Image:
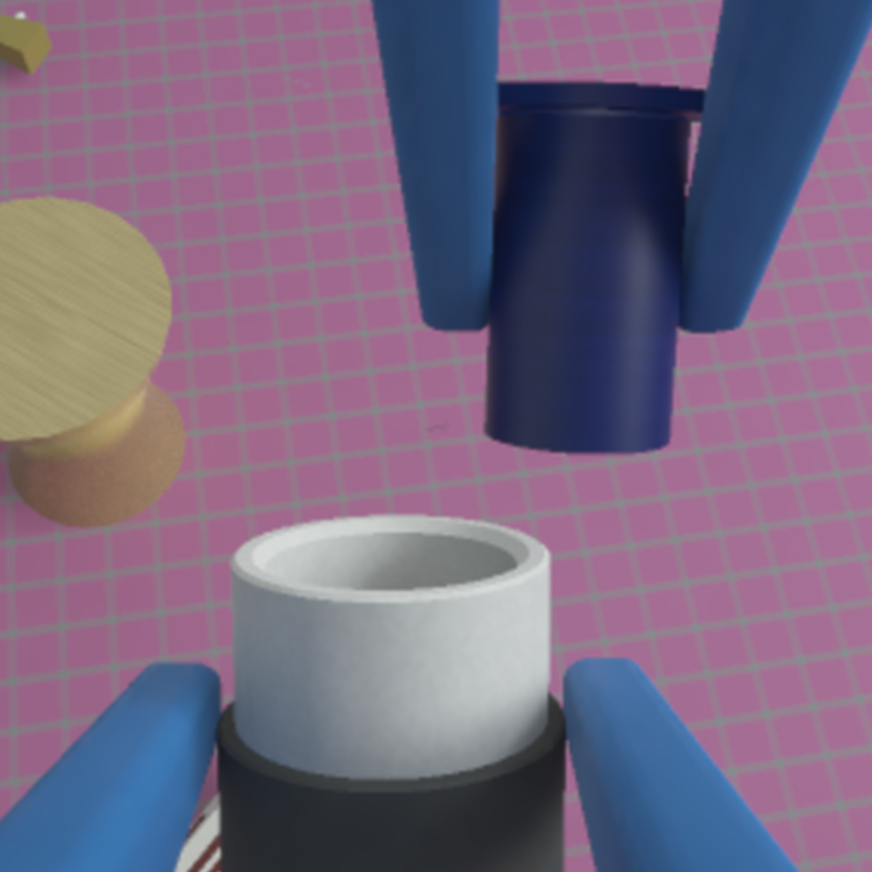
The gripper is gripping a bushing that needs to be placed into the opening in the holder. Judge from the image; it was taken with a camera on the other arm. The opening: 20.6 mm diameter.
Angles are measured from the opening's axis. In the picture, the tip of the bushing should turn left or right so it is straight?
right
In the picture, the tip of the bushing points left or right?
left
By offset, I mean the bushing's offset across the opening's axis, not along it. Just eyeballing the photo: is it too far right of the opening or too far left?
It's too far right.
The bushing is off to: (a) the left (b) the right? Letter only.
b
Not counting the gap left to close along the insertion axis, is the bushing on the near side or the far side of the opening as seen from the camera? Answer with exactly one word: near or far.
far
